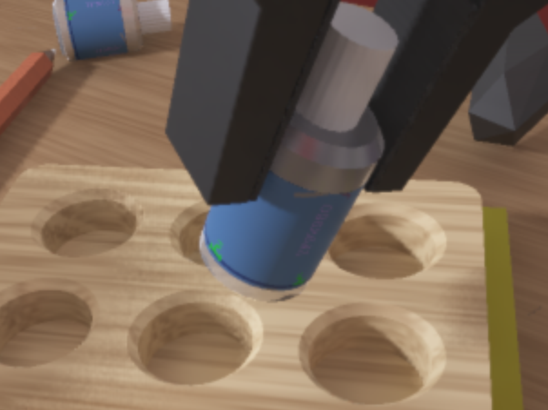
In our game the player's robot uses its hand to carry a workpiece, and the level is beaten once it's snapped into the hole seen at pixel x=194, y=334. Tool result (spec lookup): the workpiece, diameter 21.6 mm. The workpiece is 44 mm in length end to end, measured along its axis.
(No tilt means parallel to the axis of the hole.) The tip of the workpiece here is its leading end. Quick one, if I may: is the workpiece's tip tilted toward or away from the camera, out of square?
Away

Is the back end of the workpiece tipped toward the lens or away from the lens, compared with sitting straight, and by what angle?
Toward the lens, 6°

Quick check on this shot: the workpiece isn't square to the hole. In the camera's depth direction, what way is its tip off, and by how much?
Away from the camera, 6°

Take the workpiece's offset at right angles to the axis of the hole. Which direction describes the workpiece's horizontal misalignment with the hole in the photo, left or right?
Right

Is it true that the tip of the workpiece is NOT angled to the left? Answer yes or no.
no

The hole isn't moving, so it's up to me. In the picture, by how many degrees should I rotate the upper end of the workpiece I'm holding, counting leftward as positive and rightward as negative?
21°

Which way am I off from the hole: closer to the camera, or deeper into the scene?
Closer to the camera.

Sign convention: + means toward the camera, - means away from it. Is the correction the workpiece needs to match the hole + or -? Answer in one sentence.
The correction is -.
